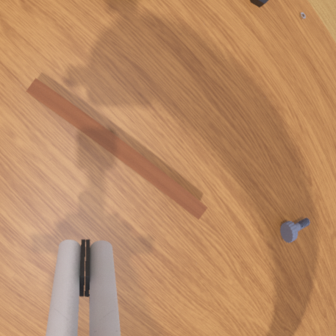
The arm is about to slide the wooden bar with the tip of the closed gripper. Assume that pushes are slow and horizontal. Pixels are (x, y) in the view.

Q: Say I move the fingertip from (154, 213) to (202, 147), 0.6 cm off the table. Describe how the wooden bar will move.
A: It slides, and turns counterclockwise by about 30° (seen from above).
